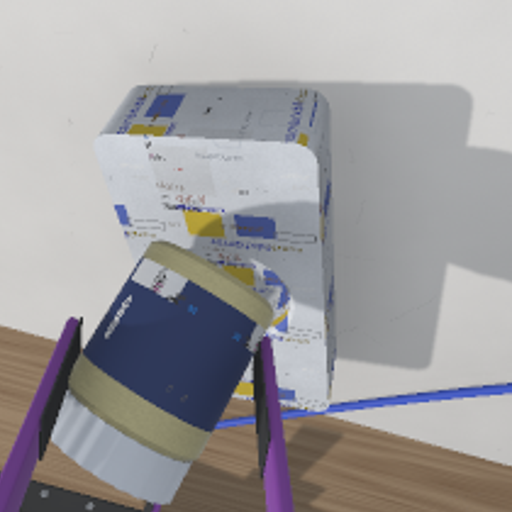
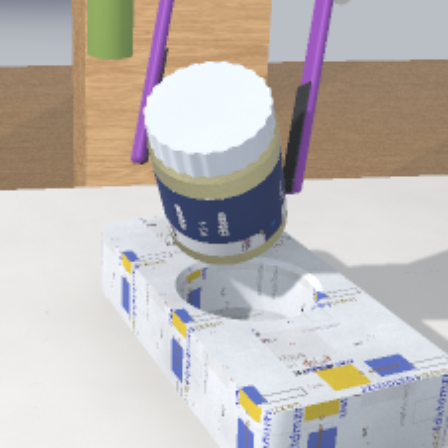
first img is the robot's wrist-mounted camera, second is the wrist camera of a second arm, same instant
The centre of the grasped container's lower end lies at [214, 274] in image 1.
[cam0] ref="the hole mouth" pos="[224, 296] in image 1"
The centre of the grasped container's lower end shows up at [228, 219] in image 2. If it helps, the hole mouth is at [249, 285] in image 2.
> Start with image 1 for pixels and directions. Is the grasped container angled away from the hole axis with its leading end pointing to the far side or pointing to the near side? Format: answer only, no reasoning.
near side
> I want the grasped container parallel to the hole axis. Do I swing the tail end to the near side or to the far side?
near side
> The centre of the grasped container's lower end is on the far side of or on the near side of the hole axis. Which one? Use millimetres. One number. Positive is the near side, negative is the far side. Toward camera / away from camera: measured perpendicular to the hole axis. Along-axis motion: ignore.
30.8
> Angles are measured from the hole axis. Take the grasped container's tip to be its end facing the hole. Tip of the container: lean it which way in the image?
Left
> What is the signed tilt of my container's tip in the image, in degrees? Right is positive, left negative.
11°
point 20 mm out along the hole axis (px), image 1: [209, 340]
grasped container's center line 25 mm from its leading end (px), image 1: [175, 342]
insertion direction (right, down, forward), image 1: [0.24, -0.64, 0.73]
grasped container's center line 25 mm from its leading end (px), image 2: [220, 178]
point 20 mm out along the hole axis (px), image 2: [252, 236]
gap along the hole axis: 14.5 mm
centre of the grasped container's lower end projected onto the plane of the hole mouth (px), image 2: [226, 252]
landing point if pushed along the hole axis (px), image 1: [225, 242]
